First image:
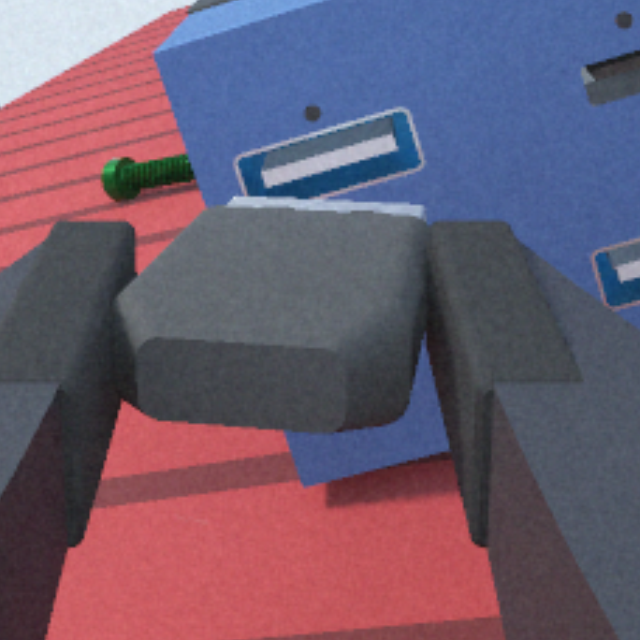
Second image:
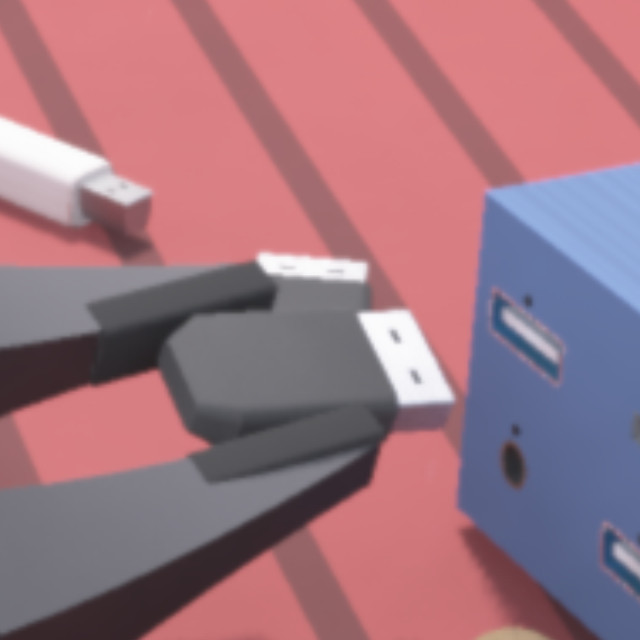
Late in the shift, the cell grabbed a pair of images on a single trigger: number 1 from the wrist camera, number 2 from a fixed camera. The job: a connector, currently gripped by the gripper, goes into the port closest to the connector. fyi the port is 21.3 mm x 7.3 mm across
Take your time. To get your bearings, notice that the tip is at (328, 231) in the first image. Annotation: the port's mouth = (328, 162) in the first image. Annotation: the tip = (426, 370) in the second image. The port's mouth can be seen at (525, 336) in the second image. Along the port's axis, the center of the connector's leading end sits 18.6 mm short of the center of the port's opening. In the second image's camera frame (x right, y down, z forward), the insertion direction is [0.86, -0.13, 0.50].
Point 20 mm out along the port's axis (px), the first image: (322, 212)
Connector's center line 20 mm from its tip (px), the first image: (295, 287)
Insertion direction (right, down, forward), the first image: [0.06, -0.22, 0.97]
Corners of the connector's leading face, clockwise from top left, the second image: (409, 309), (455, 400), (443, 431), (397, 340)
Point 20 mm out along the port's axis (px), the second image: (420, 357)
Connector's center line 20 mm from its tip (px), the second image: (313, 377)
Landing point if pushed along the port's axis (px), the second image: (524, 349)
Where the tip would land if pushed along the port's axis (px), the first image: (333, 182)

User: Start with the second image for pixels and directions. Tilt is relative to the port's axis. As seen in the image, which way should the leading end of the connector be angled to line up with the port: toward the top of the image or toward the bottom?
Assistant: top

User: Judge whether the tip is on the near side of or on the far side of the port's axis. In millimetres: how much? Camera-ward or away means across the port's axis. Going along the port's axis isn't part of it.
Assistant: 1.5 mm to the far side

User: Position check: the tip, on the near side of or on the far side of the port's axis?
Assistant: Far side

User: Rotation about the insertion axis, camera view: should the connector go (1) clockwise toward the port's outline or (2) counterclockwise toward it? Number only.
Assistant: 2

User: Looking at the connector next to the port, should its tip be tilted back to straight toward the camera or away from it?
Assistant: Its tip should be tilted back away from the camera.

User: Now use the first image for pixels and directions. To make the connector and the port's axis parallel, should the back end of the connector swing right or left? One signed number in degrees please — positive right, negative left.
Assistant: 7
